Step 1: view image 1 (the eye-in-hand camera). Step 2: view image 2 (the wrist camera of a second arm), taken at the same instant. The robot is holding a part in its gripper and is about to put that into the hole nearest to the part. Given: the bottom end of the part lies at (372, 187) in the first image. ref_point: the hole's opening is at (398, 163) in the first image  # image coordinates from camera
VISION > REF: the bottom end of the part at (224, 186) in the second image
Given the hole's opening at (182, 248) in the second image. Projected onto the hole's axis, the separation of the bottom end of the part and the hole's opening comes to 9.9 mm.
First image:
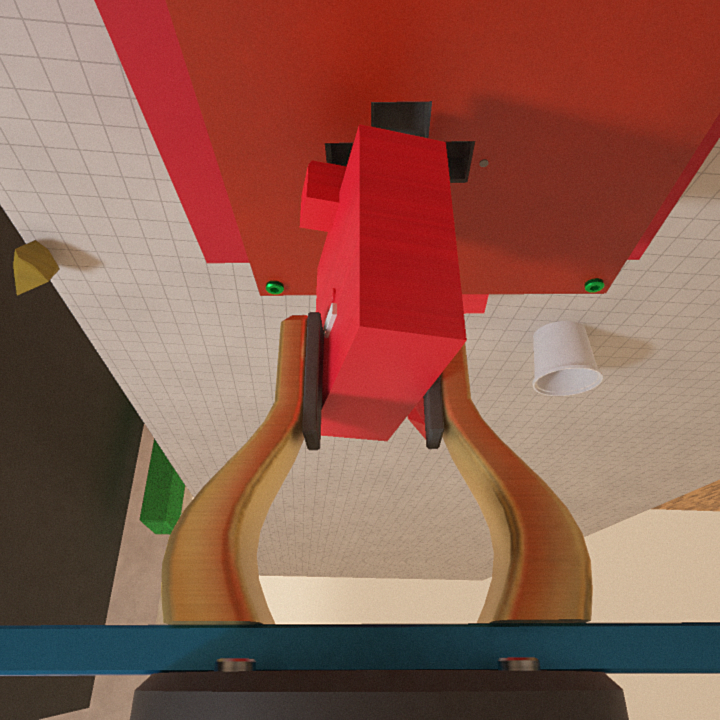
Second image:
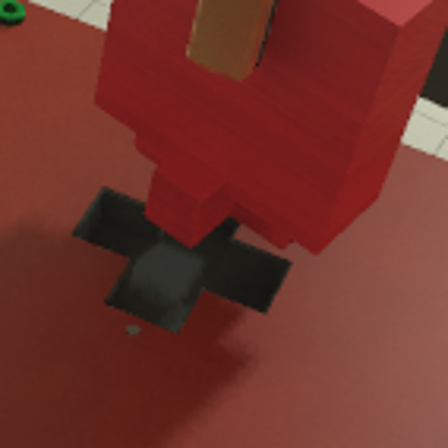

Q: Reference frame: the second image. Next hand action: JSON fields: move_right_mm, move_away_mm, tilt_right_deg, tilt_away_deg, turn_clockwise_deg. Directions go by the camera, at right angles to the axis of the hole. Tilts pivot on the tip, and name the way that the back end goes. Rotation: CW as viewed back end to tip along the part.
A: {"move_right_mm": -4.2, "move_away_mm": -5.1, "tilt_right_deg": -2, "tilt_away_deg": 1, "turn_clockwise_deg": -15}

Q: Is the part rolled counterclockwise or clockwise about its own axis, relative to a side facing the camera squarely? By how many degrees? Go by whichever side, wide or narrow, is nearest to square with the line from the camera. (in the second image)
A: clockwise, 25.8°

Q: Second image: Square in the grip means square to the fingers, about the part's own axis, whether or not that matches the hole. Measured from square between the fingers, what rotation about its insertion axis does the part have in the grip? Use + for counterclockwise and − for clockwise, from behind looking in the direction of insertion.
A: -15.2°

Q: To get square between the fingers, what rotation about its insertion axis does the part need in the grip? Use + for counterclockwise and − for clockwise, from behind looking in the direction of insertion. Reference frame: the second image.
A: 15.2°

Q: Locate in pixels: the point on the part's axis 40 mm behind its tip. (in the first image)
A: (375, 348)

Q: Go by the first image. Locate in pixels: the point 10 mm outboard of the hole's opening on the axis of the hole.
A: (399, 197)

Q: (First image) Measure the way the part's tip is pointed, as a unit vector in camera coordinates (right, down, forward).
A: [0.00, -0.87, 0.49]

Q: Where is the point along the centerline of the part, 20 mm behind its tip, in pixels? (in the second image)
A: (251, 88)

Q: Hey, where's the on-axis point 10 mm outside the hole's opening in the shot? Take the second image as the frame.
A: (192, 202)

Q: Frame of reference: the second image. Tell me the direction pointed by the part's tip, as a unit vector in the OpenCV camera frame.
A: [-0.12, 0.59, 0.80]

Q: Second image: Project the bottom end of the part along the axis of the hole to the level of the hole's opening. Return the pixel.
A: (213, 231)

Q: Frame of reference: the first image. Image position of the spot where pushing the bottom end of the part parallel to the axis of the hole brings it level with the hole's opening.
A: (372, 153)
